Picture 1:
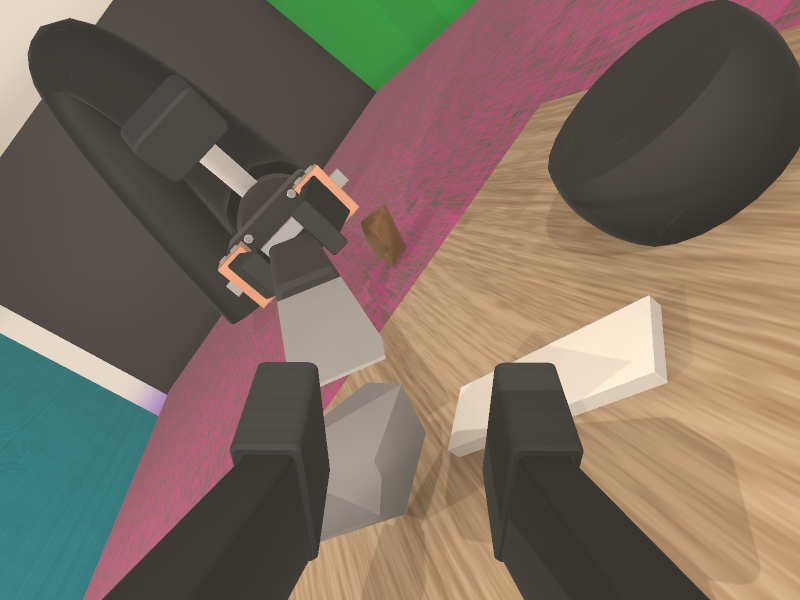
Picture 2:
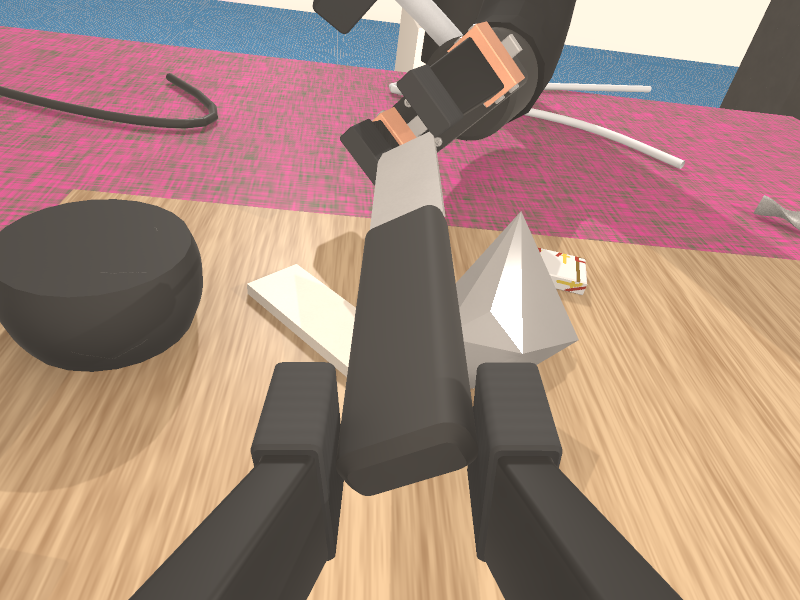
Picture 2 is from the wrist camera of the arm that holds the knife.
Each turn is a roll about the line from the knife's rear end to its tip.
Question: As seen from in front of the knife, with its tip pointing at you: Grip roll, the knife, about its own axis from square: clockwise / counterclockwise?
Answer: clockwise
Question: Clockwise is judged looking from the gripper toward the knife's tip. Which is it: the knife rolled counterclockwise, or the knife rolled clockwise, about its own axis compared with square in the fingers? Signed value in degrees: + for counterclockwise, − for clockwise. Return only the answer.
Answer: 25.4
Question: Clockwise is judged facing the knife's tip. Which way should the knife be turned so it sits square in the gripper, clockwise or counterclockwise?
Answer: counterclockwise
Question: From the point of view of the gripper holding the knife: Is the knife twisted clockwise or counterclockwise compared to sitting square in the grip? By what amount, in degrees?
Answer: counterclockwise, 25.4°
